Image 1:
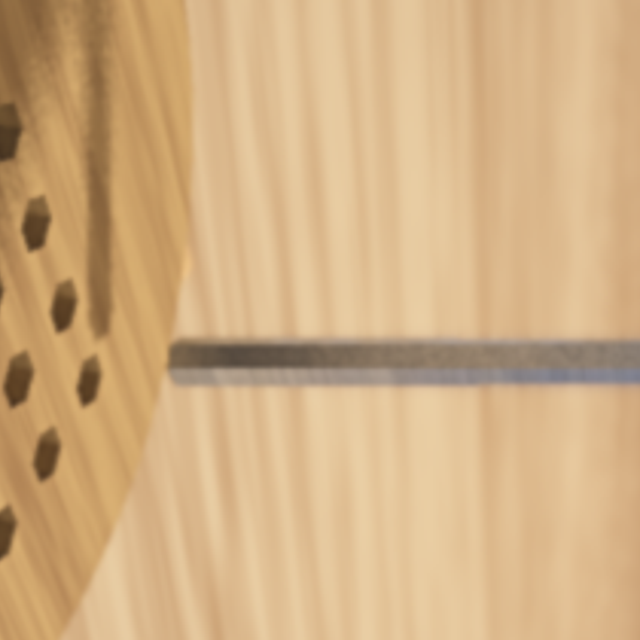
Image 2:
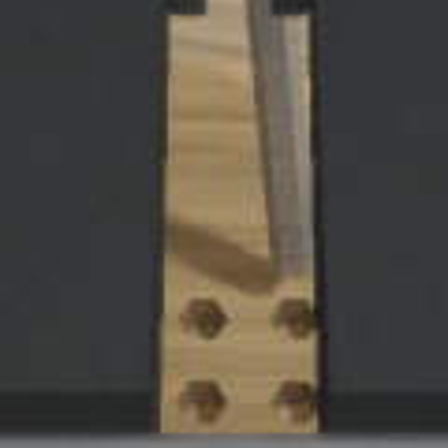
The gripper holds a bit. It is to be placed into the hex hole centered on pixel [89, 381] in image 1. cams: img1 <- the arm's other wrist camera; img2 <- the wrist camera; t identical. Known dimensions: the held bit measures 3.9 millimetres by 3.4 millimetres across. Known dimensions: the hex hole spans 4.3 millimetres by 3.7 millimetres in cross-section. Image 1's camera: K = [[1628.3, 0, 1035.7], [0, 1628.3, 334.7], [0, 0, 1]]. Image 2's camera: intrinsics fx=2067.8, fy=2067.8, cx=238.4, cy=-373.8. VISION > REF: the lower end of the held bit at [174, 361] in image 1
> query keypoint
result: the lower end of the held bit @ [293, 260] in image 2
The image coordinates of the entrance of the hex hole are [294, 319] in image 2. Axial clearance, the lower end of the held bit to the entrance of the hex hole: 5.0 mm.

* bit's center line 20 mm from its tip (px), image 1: [451, 361]
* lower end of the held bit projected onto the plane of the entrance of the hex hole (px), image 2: [292, 289]

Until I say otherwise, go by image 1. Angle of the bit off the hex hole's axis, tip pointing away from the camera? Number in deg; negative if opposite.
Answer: -1

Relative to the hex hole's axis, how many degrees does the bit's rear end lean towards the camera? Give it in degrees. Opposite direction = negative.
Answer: -1
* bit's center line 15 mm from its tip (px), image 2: [284, 149]
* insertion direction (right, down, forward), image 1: [-0.99, -0.12, -0.12]
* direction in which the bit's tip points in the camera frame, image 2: [0.07, 0.78, 0.63]
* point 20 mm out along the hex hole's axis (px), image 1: [370, 412]

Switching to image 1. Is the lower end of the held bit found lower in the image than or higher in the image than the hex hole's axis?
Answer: higher

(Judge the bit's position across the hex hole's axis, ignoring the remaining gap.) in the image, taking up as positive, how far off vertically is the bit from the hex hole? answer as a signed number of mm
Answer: +2 mm
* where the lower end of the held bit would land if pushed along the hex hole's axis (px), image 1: [104, 353]

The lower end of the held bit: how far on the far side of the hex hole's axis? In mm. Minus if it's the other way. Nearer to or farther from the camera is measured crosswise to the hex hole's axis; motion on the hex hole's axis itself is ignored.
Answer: 2

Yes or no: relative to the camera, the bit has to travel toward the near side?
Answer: Yes

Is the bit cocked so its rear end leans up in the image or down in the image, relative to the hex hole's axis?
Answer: up
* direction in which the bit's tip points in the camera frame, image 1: [-0.99, 0.00, -0.14]
